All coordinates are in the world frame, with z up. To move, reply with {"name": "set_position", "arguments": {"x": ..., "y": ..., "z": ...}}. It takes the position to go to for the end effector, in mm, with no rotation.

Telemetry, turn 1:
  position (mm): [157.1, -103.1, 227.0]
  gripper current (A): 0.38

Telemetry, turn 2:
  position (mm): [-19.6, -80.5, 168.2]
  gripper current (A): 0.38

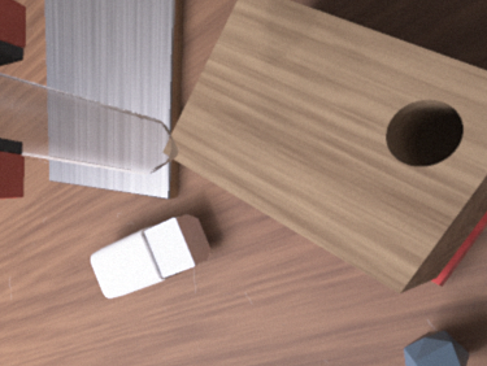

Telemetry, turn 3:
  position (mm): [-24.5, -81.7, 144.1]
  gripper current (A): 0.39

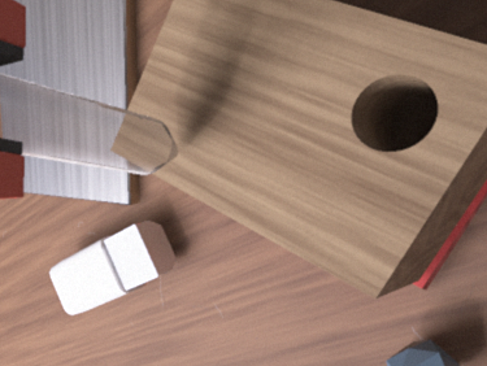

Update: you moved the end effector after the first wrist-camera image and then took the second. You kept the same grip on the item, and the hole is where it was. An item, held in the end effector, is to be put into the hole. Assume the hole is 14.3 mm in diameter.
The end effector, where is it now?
[-24.5, -81.7, 144.1]
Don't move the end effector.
{"name": "set_position", "arguments": {"x": -24.5, "y": -81.7, "z": 144.1}}
